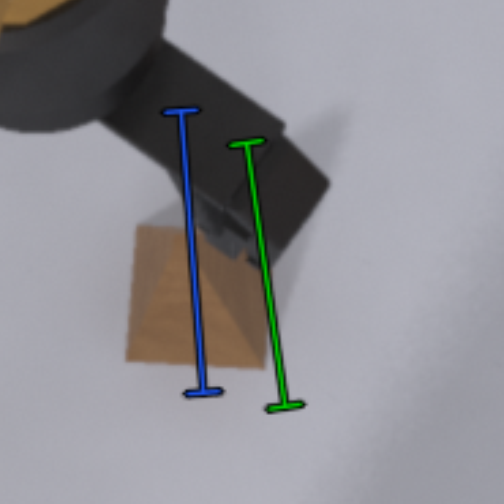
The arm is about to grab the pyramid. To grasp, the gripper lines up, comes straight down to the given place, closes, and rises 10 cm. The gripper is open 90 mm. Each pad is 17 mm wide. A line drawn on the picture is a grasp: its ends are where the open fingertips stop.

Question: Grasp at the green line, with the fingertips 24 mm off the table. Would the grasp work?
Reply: No
